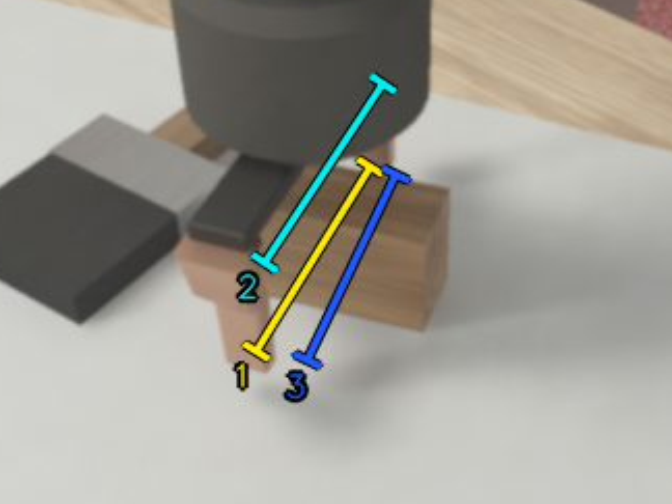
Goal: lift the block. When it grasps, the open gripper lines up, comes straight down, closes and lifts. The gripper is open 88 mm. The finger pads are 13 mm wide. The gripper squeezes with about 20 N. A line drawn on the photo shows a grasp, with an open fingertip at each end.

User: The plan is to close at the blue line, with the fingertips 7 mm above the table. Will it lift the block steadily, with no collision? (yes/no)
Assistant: yes
